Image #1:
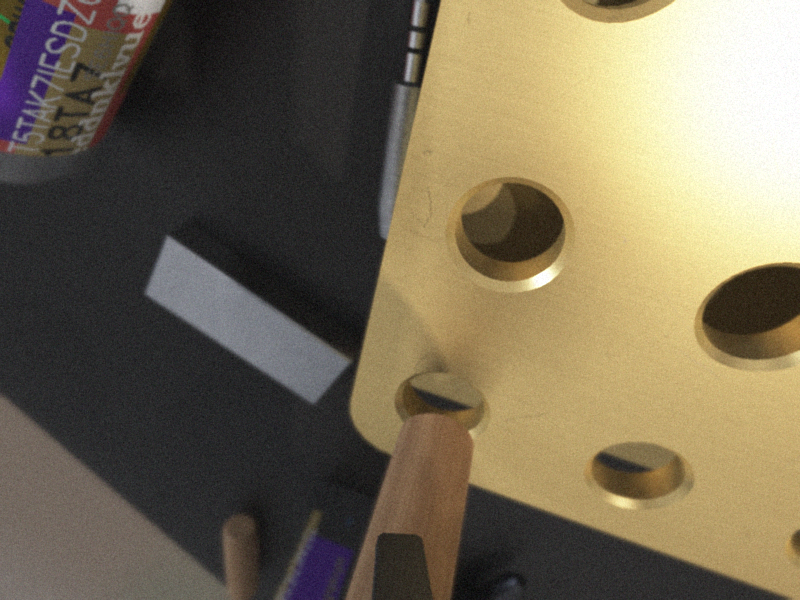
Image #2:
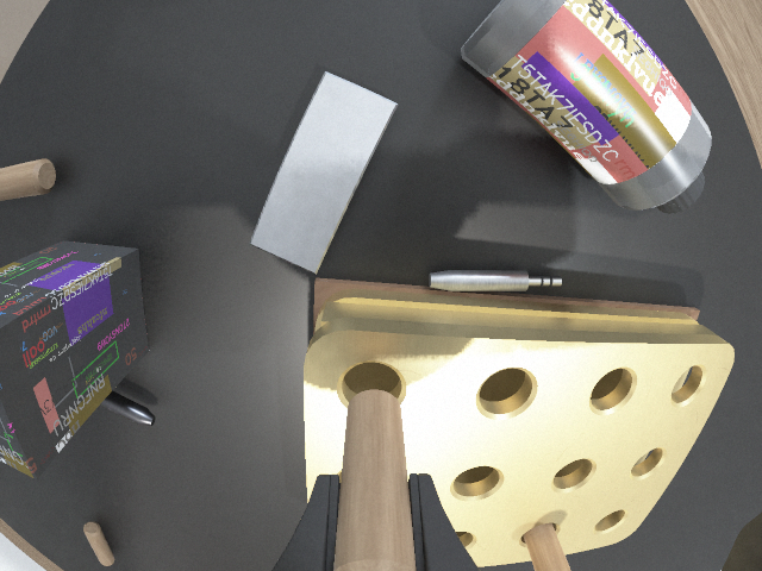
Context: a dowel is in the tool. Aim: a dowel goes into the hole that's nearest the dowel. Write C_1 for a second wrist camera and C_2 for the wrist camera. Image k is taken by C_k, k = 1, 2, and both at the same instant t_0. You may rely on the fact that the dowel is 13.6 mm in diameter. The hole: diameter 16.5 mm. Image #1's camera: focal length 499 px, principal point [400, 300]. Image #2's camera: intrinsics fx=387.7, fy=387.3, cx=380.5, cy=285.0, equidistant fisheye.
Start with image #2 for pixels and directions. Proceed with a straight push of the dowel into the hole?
Yes. It's lined up and straight, so push it straight in.
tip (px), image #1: [438, 433]
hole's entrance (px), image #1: [441, 409]
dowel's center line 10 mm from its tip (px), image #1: [427, 478]
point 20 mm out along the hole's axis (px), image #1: [419, 496]
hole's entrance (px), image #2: [371, 390]
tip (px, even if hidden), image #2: [374, 406]
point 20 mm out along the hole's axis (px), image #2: [371, 439]
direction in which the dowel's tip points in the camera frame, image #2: [-0.01, -0.34, 0.94]
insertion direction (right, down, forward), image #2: [-0.02, -0.34, 0.94]
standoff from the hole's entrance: 6.7 mm
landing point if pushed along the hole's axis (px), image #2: [374, 391]
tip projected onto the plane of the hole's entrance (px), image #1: [444, 407]
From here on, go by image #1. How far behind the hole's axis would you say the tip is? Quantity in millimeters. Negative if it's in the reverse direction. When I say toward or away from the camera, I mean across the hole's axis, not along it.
-0.7
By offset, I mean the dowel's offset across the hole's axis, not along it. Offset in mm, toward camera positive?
0.7 mm
